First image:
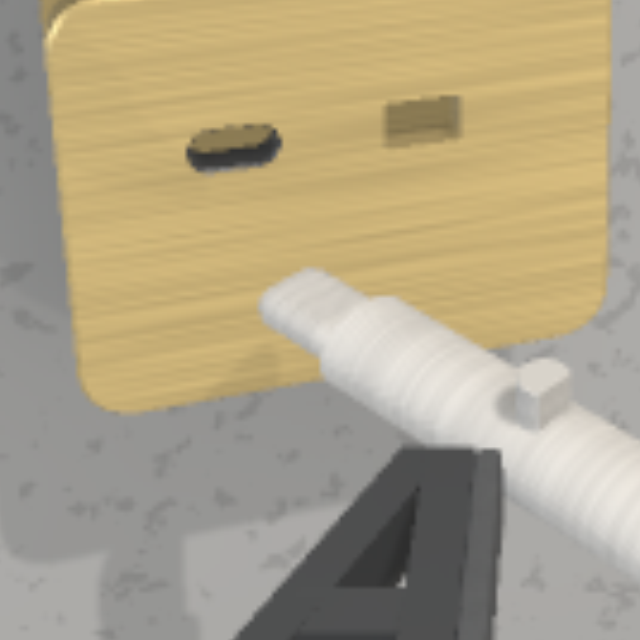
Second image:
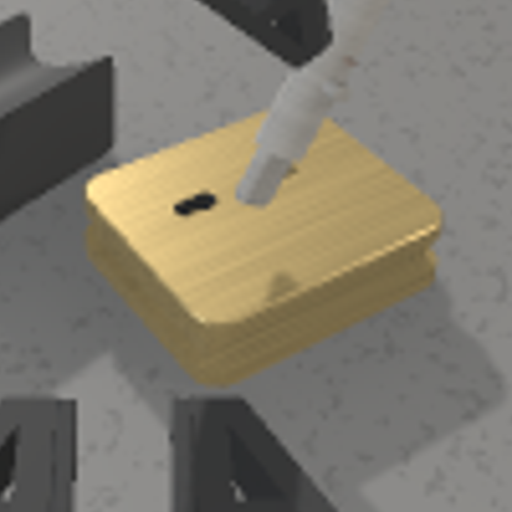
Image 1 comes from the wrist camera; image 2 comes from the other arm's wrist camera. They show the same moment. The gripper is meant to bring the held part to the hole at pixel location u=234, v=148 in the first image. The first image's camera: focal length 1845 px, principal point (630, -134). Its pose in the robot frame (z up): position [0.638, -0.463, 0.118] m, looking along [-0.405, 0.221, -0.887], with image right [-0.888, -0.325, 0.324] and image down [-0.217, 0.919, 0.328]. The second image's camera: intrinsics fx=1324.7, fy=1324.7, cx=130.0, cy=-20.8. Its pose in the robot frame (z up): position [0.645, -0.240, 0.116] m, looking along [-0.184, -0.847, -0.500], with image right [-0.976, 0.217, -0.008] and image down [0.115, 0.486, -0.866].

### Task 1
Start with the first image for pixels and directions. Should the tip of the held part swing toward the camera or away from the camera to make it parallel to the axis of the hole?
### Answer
Away

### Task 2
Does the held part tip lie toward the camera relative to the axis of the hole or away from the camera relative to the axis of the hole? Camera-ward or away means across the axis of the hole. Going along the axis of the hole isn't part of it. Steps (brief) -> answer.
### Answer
The first image: tip at (287, 292), hole at (234, 148)
The second image: tip at (250, 201), hole at (196, 204)
Let g be the gap along the axis, d the offset away from the first image's camera, and s the offset to the right in the first image
s ≈ 0.9 mm
In the first image it looks 12.4 mm out along the axis: 0.48 g + 0.88 d = 12.4
In the second image it looks 0.8 mm out along the axis: 0.77 g - 0.44 d + 0.46 s = 0.8
Solving: g = 6.5 mm, d = 10.5 mm
So: Away

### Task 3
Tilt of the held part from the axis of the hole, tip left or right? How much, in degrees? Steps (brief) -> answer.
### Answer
Tip at (287, 292)
30 mm back along its center line: (558, 459)
If it were straight, that would be at (359, 532)
The difference has a component of 215.9 px right
At about 14.74 px/mm, that's 215.9 / 14.74 = 14.6 mm
Its rear end leans asin(14.6 / 30) = 29° that way, so its tip points left
So: Left, 29 degrees

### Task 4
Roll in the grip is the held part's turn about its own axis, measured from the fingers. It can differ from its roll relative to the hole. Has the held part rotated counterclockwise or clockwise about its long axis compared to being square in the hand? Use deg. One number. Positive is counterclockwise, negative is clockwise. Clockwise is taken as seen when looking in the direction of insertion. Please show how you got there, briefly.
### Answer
Across its tip, its midline runs from (258, 308) to (315, 277)
Square in the fingers, that would run from (259, 309) to (315, 276)
So it's rolled about 2° clockwise
So: -2

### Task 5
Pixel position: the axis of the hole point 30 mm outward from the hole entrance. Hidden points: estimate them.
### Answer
(293, 354)

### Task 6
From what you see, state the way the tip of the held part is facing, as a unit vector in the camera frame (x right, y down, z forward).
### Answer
[-0.75, -0.26, 0.60]

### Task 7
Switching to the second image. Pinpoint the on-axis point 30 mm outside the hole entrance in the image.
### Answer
(199, 44)

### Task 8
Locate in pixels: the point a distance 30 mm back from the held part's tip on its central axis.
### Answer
(343, 28)

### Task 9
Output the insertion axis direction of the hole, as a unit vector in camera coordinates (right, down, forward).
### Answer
[0.01, 0.87, 0.50]

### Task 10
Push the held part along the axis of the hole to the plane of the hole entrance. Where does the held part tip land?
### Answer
(248, 234)

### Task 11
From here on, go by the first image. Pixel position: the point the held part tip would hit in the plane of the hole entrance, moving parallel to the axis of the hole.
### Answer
(275, 251)

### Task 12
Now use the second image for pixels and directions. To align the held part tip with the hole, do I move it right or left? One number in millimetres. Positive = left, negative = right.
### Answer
8.3

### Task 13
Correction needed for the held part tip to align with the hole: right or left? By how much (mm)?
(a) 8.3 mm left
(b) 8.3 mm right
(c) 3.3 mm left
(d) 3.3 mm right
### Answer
a

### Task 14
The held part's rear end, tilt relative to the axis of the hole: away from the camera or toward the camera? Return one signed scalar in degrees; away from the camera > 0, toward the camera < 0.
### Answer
18
